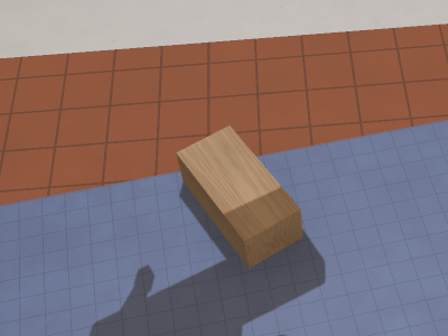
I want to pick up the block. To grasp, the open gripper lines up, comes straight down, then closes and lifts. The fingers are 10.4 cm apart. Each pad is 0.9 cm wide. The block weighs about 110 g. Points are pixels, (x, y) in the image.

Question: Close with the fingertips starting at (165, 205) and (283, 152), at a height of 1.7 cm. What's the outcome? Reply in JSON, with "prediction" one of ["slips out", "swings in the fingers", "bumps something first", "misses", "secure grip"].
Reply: {"prediction": "secure grip"}
